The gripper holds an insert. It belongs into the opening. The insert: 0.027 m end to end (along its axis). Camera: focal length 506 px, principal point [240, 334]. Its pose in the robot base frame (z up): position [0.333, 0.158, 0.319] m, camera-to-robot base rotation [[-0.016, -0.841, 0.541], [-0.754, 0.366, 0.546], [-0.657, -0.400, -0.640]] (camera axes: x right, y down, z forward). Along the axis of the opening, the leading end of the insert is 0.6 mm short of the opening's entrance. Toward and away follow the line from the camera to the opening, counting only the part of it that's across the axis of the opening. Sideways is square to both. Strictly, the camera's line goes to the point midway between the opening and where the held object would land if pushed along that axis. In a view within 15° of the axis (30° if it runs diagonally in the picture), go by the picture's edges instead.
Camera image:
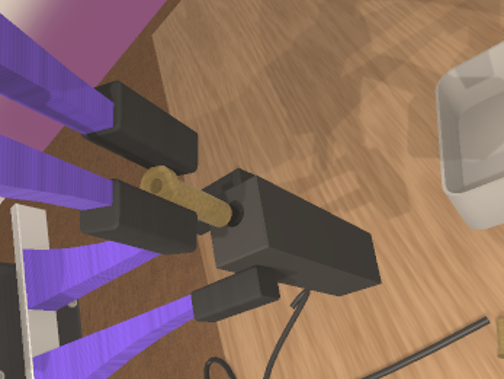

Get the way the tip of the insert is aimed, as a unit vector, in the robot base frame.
[0.45, 0.12, -0.89]
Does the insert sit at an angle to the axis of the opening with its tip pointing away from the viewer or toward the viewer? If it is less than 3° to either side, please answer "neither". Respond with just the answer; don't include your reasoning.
Away
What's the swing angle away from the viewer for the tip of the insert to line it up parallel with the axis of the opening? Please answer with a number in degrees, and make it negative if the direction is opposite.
-8
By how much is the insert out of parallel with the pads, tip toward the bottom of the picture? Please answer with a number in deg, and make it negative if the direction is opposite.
0
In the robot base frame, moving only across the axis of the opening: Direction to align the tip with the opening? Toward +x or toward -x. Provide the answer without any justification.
-x
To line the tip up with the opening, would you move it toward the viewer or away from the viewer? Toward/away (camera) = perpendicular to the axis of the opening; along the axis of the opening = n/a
Toward
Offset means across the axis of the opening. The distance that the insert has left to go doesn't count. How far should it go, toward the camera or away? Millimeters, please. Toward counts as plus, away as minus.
+4 mm
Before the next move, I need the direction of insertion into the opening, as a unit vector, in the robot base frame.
[0.39, 0.00, -0.92]
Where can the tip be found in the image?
[220, 214]
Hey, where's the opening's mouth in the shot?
[233, 213]
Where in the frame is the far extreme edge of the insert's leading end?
[210, 210]
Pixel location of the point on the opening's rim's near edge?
[243, 217]
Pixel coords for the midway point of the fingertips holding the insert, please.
[180, 194]
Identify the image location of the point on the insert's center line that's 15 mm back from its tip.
[187, 200]
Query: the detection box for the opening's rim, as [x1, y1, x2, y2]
[223, 200, 244, 227]
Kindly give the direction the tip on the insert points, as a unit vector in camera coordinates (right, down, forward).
[0.48, 0.02, 0.87]
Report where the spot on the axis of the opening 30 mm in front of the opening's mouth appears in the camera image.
[147, 180]
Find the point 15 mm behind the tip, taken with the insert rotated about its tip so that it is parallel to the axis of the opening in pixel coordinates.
[181, 200]
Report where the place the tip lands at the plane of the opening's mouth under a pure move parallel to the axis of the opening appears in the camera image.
[222, 215]
